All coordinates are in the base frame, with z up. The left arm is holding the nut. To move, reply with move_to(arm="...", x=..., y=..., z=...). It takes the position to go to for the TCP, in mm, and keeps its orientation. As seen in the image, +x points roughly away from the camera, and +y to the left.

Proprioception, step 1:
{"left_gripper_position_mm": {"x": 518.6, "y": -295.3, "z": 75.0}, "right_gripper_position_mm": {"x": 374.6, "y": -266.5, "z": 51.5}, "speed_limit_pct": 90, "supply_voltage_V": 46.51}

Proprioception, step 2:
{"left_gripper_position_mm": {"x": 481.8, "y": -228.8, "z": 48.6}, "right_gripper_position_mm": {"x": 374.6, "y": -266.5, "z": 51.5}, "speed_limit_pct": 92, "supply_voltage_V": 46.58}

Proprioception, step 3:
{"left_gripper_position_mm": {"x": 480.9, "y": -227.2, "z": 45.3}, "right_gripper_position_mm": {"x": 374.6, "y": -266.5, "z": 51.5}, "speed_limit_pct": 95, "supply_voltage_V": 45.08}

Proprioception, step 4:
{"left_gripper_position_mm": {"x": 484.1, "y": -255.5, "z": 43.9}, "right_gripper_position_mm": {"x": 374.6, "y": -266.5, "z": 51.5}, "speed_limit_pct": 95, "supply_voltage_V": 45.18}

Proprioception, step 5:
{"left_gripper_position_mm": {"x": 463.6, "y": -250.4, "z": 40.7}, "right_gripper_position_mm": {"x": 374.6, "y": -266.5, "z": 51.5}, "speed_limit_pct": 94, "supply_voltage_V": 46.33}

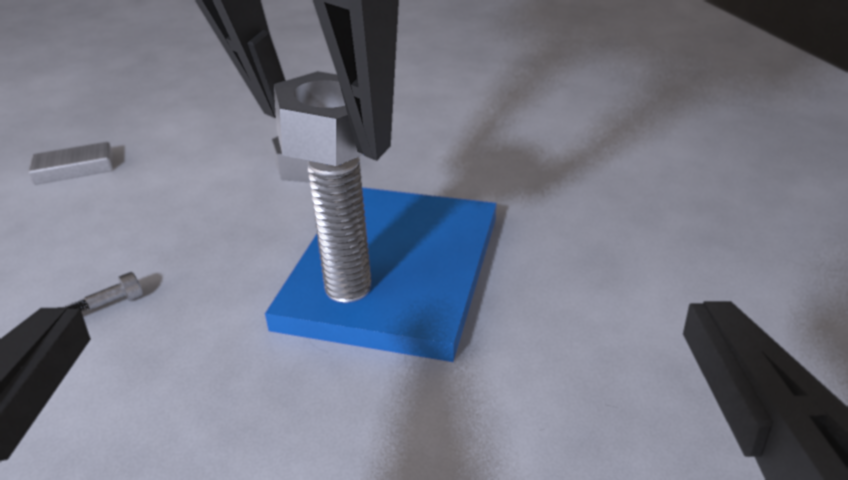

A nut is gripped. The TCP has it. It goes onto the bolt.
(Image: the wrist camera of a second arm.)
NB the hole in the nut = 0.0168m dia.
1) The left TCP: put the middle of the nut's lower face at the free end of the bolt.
move_to(arm="left", x=473.2, y=-250.5, z=29.1)
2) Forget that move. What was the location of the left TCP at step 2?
{"x": 481.8, "y": -228.8, "z": 48.6}
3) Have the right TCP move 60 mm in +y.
move_to(arm="right", x=374.6, y=-206.5, z=51.5)
